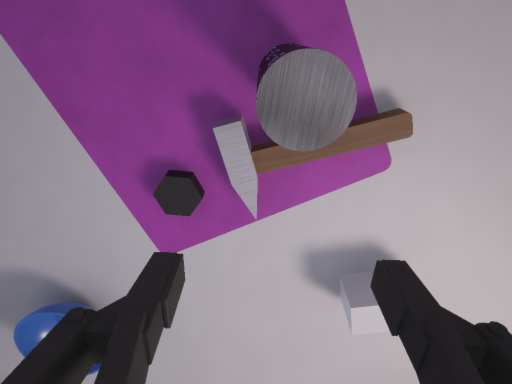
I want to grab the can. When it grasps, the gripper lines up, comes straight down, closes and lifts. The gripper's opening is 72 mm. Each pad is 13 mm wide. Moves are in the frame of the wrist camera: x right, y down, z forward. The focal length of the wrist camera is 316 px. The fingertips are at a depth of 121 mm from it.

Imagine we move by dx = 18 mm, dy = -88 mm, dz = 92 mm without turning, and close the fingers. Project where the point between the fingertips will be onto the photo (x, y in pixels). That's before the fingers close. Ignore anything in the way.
[295, 105]

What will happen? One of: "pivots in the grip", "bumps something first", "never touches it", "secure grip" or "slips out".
secure grip

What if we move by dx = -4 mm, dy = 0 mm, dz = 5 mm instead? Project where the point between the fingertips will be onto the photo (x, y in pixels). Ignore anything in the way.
[267, 266]

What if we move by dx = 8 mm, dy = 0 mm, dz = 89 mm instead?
[281, 236]

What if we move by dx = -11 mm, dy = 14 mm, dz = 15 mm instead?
[249, 294]

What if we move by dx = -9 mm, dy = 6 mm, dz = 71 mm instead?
[255, 251]
